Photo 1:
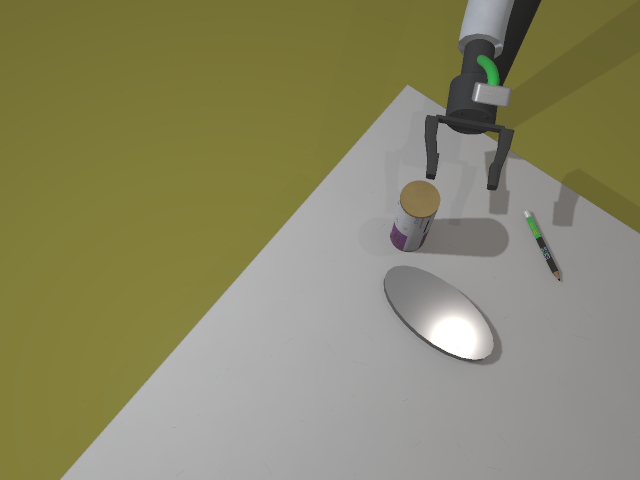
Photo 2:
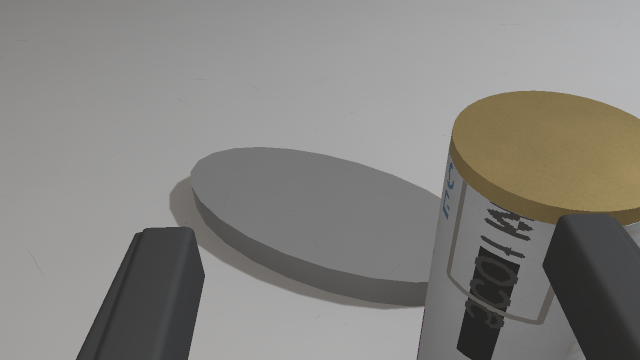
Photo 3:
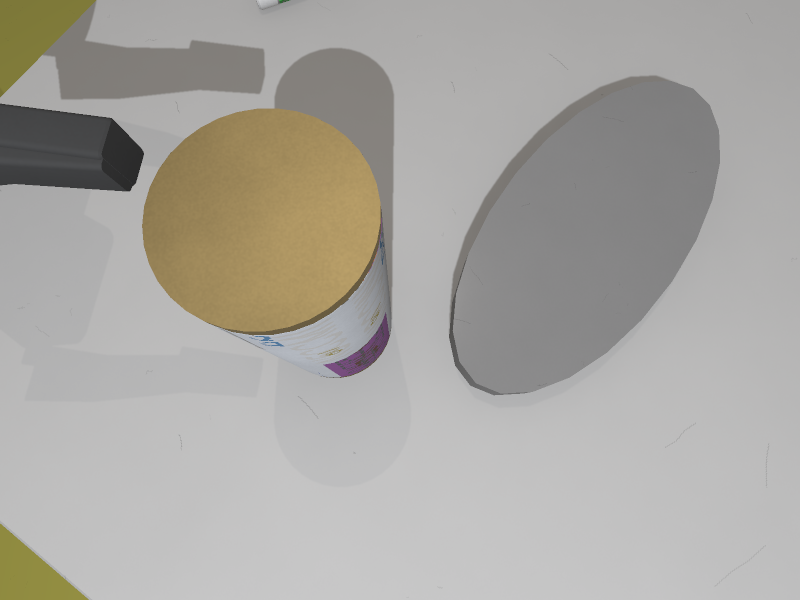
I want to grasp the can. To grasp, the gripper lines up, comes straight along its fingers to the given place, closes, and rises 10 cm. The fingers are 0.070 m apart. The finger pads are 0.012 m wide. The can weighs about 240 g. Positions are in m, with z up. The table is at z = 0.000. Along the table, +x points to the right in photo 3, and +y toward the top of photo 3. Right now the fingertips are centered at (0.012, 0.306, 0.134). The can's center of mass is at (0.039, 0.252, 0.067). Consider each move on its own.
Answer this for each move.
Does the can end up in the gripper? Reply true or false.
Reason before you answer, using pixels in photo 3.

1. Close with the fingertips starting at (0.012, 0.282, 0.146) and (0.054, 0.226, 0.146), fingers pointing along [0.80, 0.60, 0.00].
Open fingertips: (131, 60) and (319, 317)
Their height above the table: 0.146 m
Way in: clear.
Between the pads: nothing. They close 0.005 m to the side of it.
Answer: false

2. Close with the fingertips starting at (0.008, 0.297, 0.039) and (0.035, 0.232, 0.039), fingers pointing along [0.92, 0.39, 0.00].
Open fingertips: (254, 202) and (313, 353)
Their height above the table: 0.039 m
Way in: a finger hits the can at (296, 364).
Answer: false
